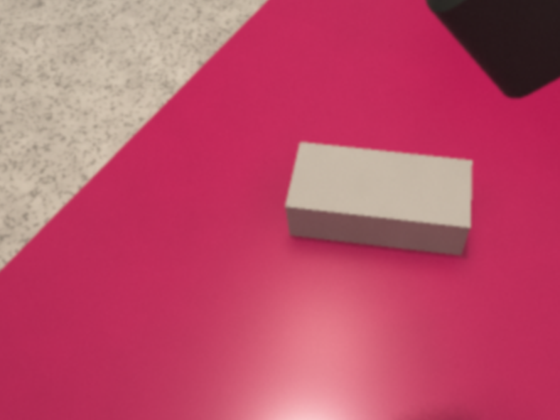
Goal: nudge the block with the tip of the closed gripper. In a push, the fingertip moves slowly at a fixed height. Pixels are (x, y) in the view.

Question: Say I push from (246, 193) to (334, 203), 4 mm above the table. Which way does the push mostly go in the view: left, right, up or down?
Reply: right

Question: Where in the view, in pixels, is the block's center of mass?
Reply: (379, 198)

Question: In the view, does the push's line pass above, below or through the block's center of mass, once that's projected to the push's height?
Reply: Through it

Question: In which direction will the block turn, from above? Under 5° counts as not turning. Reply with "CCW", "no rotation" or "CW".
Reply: no rotation
